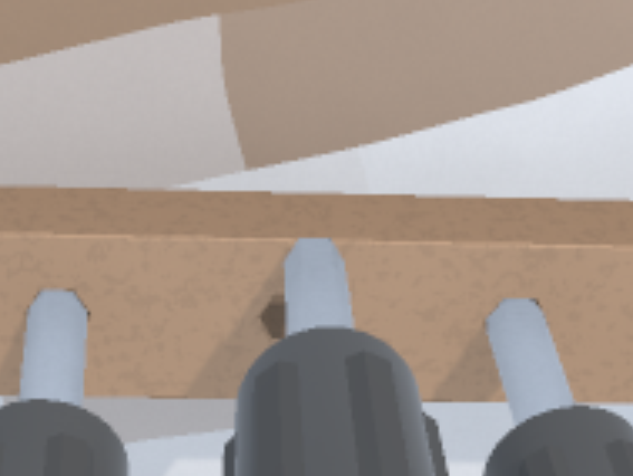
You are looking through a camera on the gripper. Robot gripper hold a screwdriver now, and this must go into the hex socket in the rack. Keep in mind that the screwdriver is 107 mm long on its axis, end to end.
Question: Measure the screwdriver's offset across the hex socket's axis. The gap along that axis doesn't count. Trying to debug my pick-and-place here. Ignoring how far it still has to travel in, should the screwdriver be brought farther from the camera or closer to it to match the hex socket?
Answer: Farther

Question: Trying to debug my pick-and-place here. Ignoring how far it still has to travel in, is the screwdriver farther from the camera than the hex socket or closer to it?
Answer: Closer

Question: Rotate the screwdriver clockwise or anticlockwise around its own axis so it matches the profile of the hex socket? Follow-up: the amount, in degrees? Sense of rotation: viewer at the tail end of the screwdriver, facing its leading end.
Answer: 3° clockwise

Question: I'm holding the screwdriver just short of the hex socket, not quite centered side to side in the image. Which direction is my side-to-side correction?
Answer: Leftward.

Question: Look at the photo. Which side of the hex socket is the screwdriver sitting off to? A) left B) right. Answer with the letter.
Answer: B

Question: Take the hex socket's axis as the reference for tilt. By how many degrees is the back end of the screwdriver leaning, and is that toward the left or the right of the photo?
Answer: 2°, toward the left.

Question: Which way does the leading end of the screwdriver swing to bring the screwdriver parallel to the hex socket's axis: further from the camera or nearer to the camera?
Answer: nearer

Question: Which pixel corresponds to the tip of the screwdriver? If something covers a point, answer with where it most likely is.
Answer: (314, 261)

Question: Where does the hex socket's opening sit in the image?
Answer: (289, 319)

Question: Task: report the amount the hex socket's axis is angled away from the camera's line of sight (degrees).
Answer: 33

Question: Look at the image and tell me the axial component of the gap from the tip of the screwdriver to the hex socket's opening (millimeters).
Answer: 1.8

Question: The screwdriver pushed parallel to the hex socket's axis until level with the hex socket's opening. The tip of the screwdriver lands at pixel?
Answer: (312, 254)
